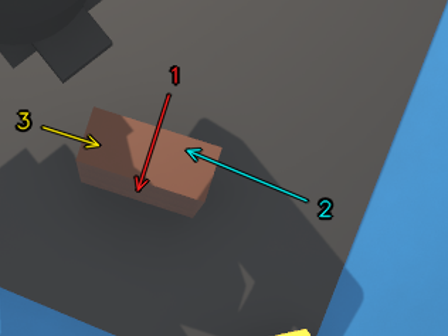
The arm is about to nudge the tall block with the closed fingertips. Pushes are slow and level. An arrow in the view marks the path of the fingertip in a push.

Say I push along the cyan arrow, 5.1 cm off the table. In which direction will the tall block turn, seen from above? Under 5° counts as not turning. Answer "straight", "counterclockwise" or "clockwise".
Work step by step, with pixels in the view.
The push goes from [306, 200] to [187, 150].
In the view, it goes mostly left.
The center of mass is at [146, 166]. Projected to the push's height, it's at [147, 160].
The push's line passes above the center of mass.
Pushing left, above the center of mass, turns it counterclockwise.
Answer: counterclockwise
